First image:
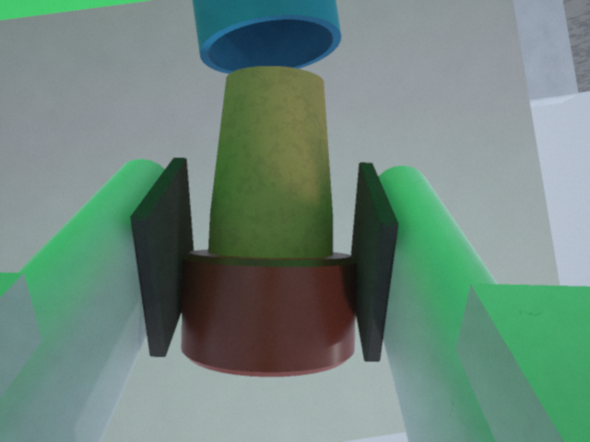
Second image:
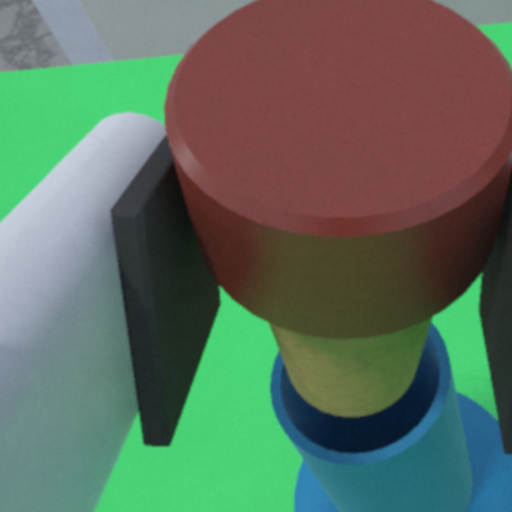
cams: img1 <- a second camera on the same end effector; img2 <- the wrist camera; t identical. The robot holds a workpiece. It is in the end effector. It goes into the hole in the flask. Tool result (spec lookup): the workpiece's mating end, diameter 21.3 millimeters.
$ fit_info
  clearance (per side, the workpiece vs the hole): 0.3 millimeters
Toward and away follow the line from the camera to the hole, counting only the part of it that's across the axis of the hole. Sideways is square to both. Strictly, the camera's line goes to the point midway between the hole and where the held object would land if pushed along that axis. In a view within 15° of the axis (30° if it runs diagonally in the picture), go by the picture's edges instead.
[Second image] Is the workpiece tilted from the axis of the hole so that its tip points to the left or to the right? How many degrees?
Left, 10°
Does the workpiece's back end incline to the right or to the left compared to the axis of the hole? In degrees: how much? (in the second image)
Right, 10°
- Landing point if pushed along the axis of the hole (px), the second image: (360, 373)
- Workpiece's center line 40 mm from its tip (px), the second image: (345, 142)
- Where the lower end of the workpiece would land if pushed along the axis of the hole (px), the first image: (270, 49)
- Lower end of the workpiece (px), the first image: (275, 82)
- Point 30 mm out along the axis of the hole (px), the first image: (295, 219)
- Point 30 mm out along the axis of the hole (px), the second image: (309, 253)
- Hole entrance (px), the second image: (359, 374)
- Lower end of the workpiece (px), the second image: (352, 354)
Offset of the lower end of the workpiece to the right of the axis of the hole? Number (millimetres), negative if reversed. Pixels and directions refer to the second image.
0.1
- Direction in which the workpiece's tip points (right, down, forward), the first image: [0.02, -1.00, 0.00]
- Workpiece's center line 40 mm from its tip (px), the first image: (269, 311)
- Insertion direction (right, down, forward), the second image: [0.15, 0.58, 0.80]
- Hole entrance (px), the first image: (271, 49)
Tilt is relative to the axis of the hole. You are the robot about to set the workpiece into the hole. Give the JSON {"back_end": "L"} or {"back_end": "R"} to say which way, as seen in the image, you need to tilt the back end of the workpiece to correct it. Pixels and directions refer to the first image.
{"back_end": "R"}
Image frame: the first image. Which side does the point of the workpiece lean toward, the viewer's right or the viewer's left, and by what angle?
The viewer's right, 10°
